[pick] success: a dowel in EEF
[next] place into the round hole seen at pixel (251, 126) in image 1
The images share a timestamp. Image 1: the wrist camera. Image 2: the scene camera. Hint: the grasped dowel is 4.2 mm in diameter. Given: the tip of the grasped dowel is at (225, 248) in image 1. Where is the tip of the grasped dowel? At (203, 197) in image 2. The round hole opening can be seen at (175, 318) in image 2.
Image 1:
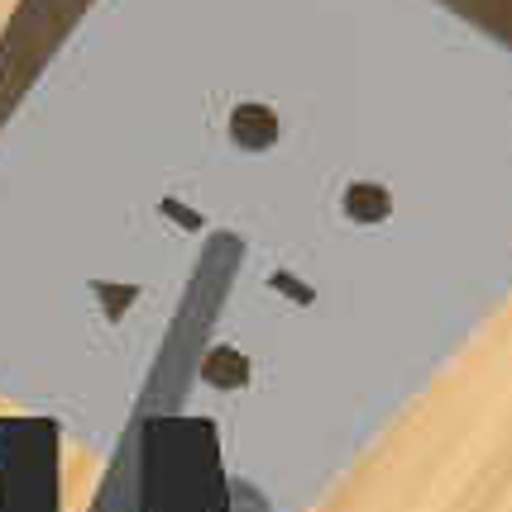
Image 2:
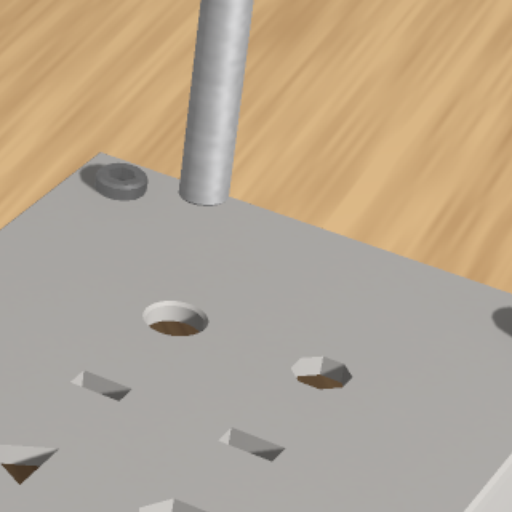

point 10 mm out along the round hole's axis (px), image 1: (235, 173)
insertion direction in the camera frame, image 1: [0.21, -0.56, 0.81]
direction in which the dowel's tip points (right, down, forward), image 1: [0.21, -0.46, 0.86]
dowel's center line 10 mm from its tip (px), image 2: (217, 84)
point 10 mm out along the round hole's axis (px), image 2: (189, 221)
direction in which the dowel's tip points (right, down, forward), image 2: [-0.04, 0.85, 0.53]
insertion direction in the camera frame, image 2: [-0.04, 0.78, 0.62]
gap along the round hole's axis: 15.5 mm
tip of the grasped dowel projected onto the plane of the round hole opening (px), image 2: (180, 351)
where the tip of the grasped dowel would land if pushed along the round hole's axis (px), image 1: (251, 172)

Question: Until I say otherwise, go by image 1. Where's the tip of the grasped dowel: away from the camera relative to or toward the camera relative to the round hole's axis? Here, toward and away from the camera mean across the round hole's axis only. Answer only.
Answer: away

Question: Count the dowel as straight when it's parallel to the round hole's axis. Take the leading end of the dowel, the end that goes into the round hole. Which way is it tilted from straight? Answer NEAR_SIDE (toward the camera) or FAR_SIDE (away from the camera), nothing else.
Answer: FAR_SIDE

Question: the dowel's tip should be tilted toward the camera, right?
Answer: yes

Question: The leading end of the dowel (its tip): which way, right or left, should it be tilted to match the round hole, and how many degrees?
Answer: Left, 1.9°
